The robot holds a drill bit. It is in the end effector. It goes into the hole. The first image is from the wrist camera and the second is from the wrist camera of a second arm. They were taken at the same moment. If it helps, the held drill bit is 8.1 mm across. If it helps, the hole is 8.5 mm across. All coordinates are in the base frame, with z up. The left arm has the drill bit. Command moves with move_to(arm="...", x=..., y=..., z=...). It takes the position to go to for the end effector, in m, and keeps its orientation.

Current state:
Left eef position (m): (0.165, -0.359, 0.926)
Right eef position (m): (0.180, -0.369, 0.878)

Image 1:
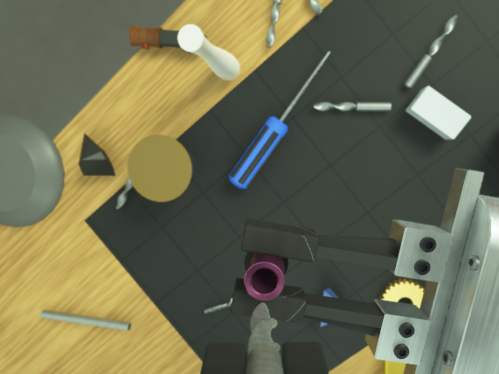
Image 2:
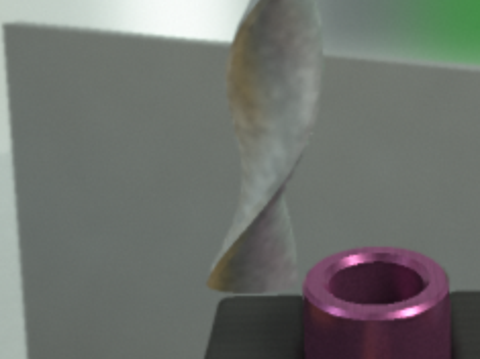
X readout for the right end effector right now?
0.180
